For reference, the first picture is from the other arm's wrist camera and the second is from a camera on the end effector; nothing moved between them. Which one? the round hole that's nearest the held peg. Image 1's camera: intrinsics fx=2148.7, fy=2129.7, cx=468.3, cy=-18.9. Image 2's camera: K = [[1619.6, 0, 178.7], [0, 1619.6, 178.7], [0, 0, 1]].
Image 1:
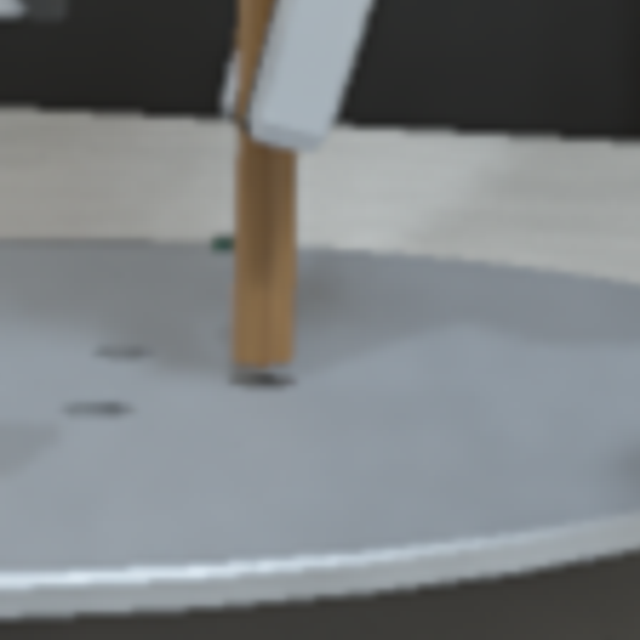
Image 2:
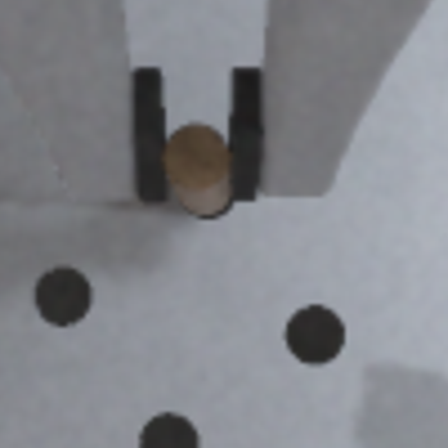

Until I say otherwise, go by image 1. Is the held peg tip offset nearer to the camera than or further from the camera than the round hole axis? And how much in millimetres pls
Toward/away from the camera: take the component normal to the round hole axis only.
0 mm
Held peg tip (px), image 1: (262, 362)
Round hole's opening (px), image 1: (262, 381)
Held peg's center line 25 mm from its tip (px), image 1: (269, 49)
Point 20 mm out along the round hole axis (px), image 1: (269, 130)
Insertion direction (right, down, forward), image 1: [-0.03, 1.00, 0.00]
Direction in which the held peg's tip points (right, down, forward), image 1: [-0.02, 1.00, -0.01]
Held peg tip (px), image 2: (204, 188)
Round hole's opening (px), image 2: (207, 189)
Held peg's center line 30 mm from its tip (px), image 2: (196, 157)
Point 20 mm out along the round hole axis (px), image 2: (206, 170)
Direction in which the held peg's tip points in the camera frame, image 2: [0.04, 0.08, 1.00]
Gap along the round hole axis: 1 mm
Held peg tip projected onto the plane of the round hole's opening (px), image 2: (204, 190)
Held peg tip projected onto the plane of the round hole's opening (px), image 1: (262, 380)
